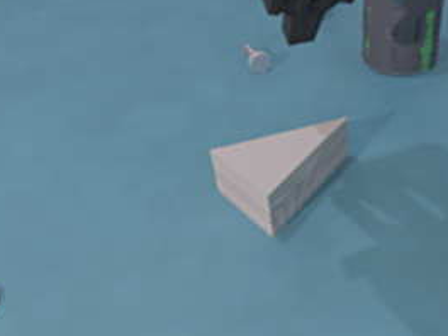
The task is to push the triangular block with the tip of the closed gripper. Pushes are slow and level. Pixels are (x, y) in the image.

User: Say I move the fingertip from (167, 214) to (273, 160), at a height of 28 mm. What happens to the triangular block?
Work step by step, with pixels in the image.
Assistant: In the image, it goes mostly right.
The center of mass is at (280, 172). Projected to the push's height, it's at (278, 158).
The push's line passes through the center of mass.
Pushing right, through the center of mass, slides it with almost no turn.
Answer: It slides along with almost no turn.
